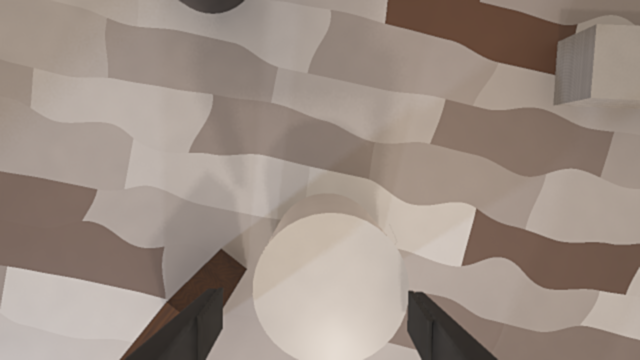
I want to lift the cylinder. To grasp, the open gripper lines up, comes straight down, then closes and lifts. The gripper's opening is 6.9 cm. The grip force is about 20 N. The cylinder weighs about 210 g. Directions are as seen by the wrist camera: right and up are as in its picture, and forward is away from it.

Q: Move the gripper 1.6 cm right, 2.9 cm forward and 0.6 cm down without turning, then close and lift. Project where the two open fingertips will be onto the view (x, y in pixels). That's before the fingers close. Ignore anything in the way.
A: (275, 300) and (429, 302)

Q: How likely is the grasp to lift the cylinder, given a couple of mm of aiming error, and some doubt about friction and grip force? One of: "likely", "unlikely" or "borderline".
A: unlikely
